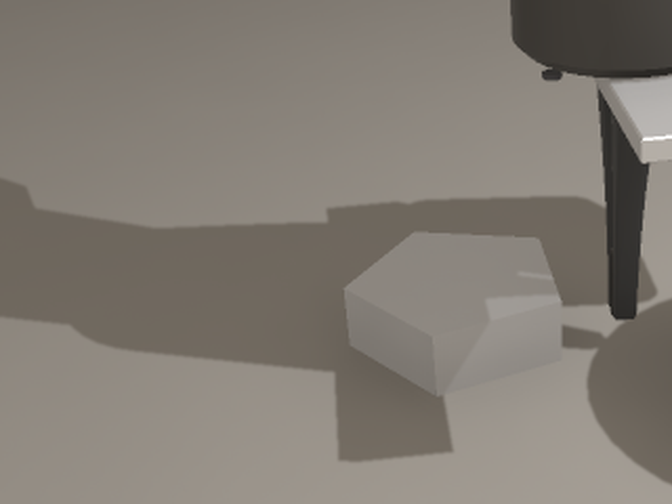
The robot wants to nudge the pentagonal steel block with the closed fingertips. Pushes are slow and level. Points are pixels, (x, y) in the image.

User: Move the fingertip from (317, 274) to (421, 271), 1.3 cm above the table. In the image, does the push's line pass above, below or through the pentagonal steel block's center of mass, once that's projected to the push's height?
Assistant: Above it

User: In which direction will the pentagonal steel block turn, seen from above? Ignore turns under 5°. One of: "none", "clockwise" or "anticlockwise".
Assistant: clockwise
